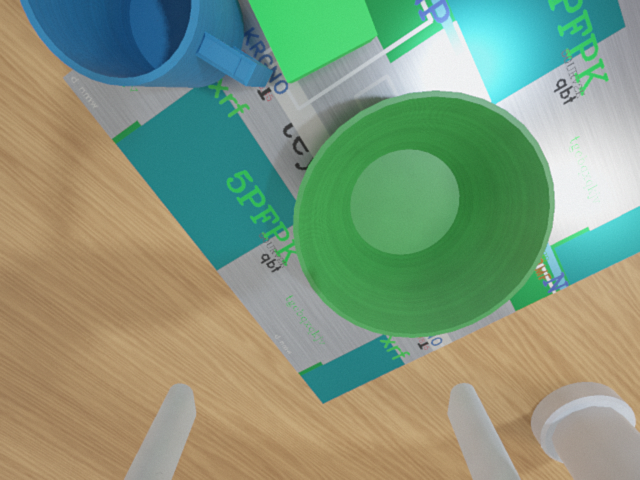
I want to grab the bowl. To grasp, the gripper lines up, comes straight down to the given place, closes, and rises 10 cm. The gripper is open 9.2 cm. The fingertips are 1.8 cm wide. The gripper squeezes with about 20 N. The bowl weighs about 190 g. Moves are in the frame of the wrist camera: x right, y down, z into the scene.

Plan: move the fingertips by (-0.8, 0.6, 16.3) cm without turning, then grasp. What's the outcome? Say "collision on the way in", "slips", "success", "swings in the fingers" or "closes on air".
collision on the way in

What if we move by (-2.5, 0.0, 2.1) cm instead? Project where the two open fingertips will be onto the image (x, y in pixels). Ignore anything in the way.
(152, 380) and (372, 380)
